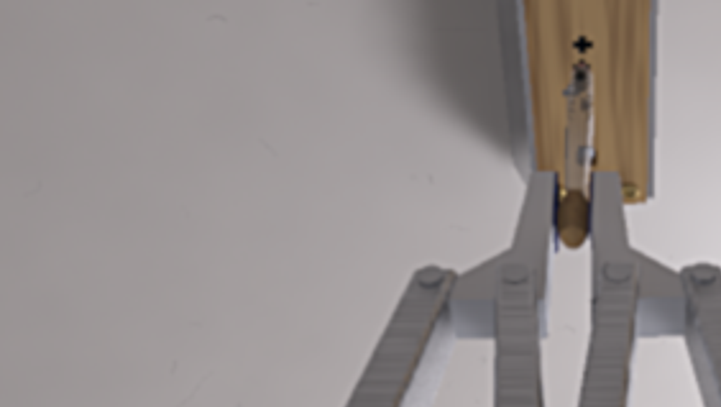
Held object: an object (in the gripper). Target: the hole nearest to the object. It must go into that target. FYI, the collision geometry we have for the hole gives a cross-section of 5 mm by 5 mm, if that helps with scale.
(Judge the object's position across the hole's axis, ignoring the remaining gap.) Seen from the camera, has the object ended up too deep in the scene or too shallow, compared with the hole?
Too deep
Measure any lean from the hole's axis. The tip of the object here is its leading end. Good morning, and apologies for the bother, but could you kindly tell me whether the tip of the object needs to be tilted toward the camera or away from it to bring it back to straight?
Away
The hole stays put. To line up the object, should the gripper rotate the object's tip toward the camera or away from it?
Rotate the tip 2° away from the camera.
